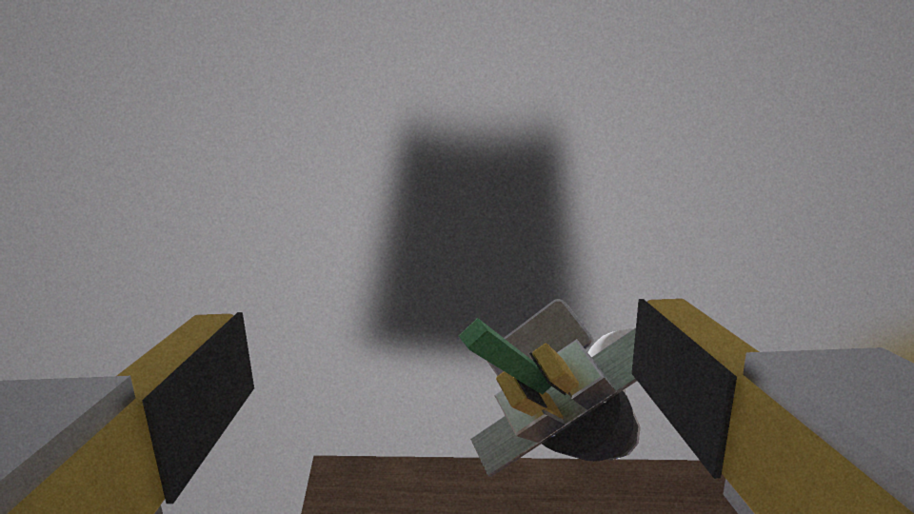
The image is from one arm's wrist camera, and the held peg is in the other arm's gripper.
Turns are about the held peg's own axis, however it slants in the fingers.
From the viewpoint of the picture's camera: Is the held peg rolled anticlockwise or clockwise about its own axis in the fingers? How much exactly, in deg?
anticlockwise, 9 degrees
